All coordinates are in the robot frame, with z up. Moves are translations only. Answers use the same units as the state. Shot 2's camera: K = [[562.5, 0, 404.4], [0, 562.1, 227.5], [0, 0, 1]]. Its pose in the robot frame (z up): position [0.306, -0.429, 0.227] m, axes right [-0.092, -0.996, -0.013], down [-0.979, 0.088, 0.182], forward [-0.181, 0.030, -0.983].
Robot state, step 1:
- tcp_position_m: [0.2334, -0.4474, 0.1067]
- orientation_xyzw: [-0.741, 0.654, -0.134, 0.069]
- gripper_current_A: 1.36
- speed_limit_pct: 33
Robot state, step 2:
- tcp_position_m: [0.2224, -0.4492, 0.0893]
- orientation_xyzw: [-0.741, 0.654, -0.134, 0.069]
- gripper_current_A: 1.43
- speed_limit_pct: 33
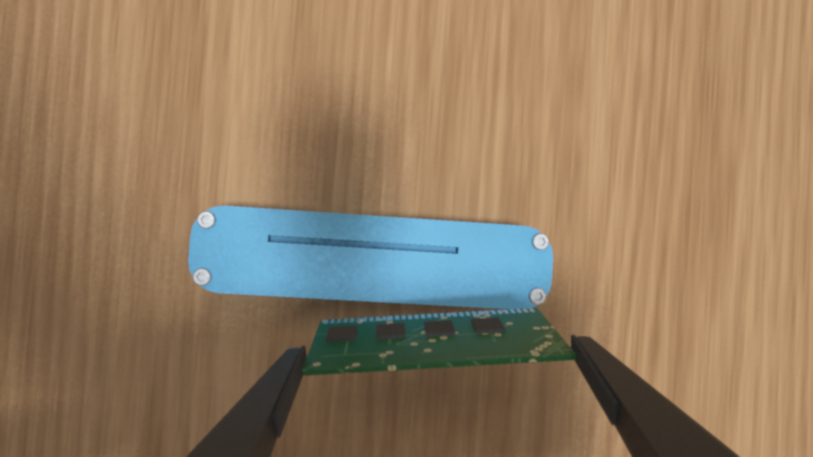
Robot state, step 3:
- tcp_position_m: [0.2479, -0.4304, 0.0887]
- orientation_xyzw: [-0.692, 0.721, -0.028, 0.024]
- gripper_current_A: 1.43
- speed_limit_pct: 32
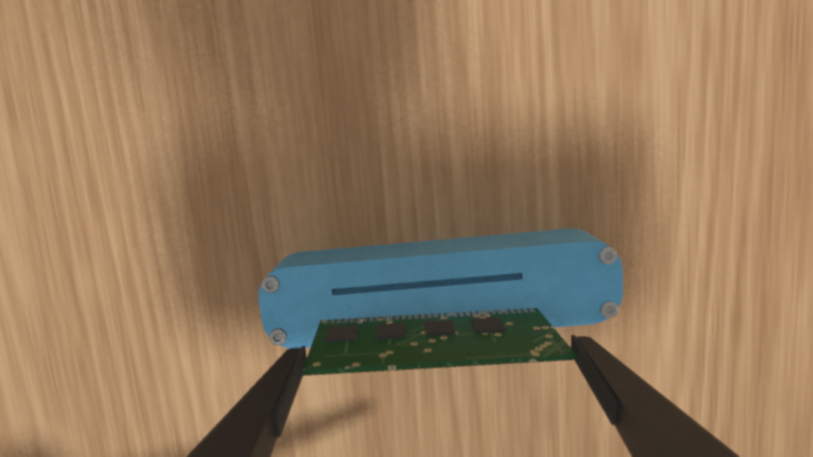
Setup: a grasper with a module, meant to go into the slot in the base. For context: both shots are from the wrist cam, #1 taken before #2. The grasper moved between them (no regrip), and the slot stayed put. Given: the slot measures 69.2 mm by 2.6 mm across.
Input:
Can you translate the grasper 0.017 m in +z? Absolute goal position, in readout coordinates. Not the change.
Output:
[0.2479, -0.4304, 0.1057]

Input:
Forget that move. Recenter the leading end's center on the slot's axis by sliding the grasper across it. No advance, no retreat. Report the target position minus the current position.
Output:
[0.0024, -0.0001, 0.0000]
